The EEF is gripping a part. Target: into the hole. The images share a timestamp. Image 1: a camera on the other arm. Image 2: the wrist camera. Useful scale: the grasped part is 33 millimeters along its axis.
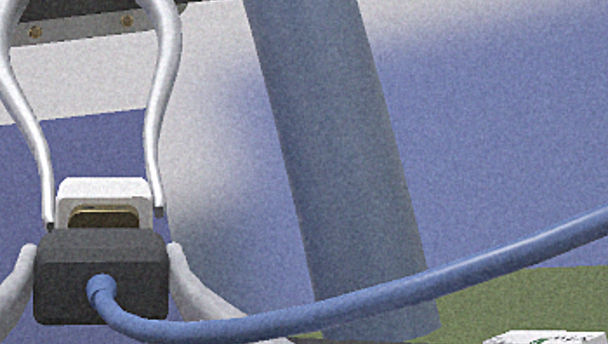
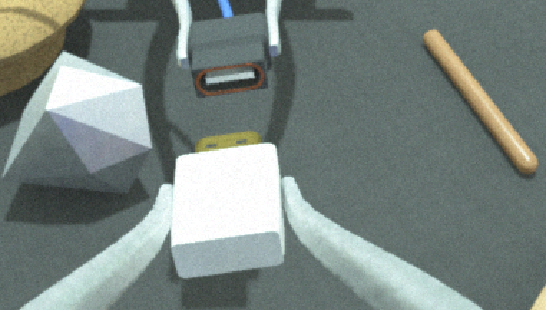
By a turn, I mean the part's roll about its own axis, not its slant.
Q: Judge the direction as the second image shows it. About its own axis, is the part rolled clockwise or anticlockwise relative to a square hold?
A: anticlockwise
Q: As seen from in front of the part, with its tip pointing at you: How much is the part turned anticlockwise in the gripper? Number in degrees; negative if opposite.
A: -8
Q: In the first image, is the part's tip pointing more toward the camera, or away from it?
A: toward
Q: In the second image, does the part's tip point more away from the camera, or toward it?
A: away
